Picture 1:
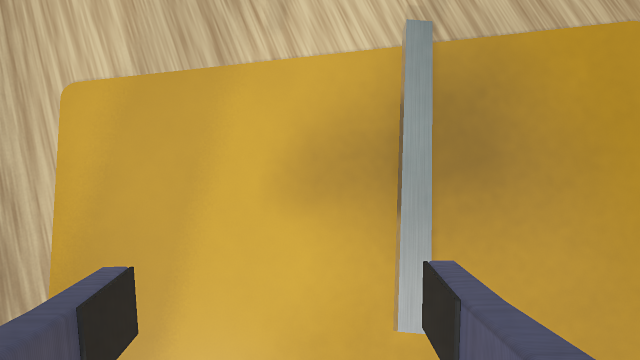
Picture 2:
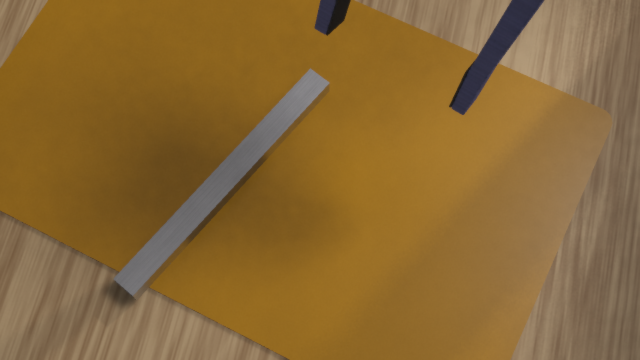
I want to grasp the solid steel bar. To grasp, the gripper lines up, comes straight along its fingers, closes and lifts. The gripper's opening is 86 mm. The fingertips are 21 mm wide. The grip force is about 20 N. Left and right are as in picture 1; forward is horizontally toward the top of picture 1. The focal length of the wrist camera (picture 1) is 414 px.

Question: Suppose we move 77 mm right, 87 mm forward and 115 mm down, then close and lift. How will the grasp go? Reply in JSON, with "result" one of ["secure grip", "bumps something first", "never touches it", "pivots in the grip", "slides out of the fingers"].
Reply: {"result": "secure grip"}

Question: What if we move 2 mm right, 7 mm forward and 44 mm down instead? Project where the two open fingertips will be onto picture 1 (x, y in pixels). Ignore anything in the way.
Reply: (188, 284) and (398, 280)

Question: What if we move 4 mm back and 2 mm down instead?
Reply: (137, 314) and (421, 308)
